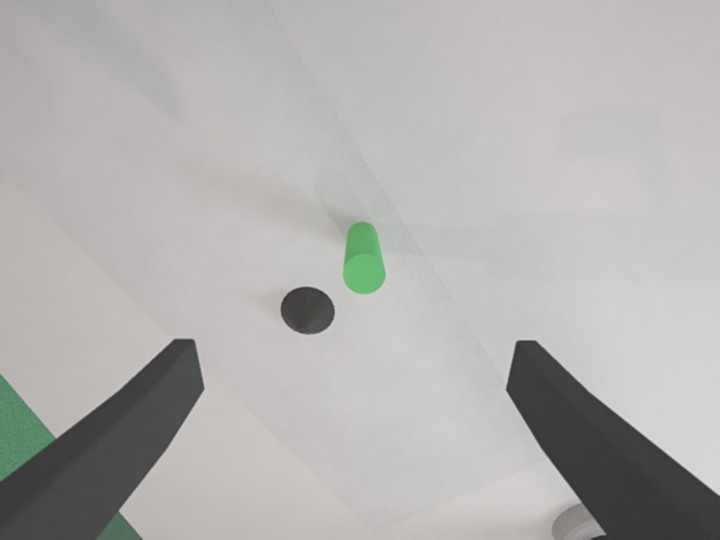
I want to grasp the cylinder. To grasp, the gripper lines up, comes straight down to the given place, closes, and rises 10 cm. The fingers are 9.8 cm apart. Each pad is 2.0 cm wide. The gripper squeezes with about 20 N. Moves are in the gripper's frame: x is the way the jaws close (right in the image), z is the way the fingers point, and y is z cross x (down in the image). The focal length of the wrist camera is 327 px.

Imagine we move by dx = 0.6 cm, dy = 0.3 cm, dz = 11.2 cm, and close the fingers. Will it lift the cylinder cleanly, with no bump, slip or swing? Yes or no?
Yes
